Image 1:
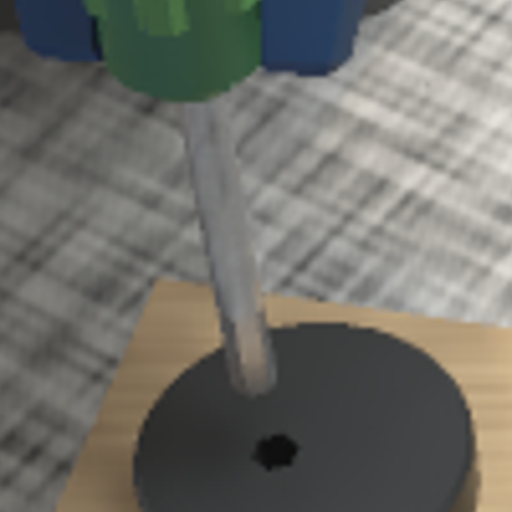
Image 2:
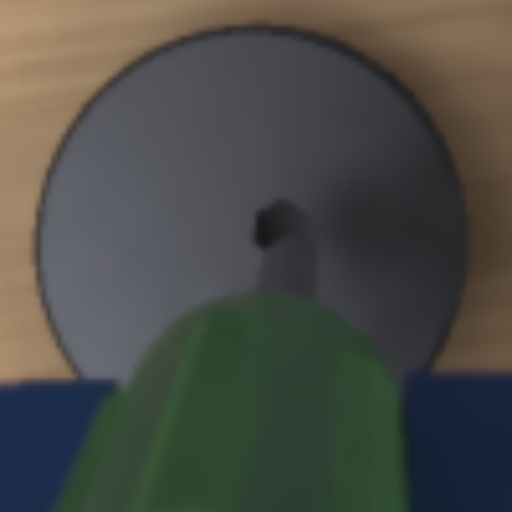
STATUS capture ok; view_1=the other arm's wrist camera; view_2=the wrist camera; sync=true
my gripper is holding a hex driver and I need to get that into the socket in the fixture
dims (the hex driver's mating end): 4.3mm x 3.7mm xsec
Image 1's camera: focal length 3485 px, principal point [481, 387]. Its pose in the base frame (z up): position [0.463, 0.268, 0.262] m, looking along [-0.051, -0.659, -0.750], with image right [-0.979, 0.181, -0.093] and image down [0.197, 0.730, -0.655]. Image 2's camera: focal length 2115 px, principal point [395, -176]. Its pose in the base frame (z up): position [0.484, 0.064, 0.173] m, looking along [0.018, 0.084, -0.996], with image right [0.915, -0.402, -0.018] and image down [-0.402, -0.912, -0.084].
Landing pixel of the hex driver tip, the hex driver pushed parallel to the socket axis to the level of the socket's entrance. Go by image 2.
[298, 250]
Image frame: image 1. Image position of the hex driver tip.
[255, 383]
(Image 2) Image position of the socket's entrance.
[281, 229]
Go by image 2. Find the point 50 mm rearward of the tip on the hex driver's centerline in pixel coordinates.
[249, 501]
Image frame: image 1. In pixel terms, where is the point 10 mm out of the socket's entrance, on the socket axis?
[260, 381]
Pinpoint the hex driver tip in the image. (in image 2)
[291, 262]
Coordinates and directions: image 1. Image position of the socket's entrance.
[275, 451]
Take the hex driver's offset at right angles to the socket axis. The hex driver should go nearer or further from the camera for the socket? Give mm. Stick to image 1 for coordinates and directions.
Nearer, 1.9 mm.
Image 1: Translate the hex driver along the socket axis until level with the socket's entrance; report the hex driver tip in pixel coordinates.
[267, 438]
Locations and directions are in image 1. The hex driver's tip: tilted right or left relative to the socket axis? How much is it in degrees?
left, 1°
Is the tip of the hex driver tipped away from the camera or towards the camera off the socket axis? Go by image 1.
towards
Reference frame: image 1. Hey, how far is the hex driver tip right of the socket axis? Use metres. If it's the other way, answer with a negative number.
-0.0005
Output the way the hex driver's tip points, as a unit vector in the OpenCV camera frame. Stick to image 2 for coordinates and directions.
[-0.01, -0.01, 1.00]
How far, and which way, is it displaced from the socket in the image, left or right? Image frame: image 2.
1.3 mm right
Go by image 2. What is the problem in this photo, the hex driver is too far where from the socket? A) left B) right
B
